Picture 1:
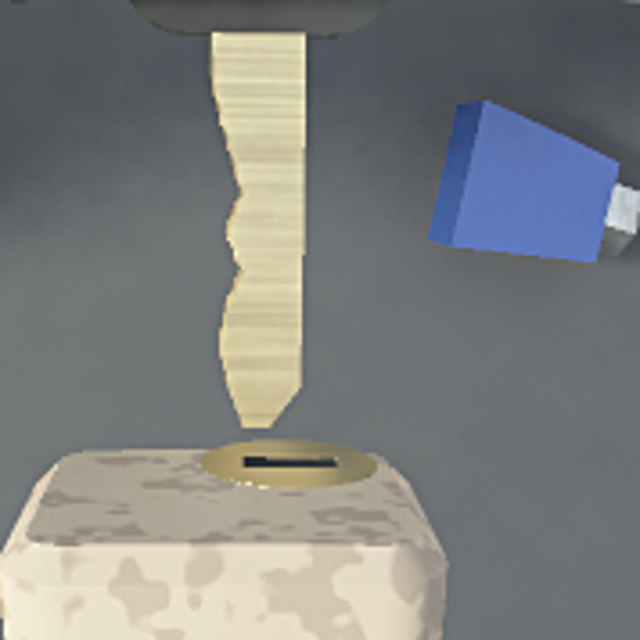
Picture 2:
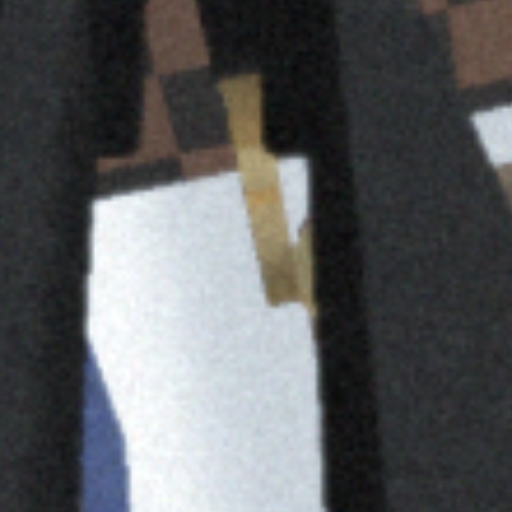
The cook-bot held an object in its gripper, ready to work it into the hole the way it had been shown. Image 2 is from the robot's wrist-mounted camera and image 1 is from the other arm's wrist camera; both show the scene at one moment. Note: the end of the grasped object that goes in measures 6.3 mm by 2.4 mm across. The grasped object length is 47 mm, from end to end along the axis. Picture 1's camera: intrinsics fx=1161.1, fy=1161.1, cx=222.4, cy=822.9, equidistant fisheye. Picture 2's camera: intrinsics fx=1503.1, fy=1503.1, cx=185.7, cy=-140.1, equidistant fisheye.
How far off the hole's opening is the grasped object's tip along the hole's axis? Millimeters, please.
1.1 mm
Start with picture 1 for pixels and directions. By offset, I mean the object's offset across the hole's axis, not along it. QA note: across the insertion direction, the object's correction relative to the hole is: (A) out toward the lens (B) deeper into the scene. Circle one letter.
A
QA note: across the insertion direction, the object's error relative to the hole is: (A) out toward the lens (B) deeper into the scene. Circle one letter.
B
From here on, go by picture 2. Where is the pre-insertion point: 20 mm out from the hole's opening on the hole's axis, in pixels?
(348, 75)
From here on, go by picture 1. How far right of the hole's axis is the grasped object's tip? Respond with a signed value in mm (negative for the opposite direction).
-2.5
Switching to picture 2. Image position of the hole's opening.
(372, 263)
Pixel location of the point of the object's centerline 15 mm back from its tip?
(255, 158)
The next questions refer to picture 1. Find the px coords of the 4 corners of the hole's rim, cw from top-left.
(241, 457), (334, 458), (338, 468), (242, 467)
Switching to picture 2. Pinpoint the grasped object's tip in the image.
(281, 294)
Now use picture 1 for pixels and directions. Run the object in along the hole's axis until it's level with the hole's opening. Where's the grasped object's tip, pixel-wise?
(254, 437)
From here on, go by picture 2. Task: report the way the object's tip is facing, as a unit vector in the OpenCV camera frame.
[0.16, 0.79, 0.60]
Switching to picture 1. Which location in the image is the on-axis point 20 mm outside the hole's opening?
(294, 175)
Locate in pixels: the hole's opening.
(289, 462)
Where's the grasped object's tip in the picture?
(254, 423)
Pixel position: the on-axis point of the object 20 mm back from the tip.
(256, 156)
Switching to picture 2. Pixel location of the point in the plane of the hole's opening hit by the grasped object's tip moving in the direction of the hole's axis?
(283, 303)
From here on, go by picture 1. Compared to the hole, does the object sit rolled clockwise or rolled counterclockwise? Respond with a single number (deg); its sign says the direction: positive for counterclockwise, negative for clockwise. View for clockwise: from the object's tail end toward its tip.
4.5
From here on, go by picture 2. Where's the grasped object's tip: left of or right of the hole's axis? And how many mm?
6.8 mm left
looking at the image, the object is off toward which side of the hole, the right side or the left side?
the left side
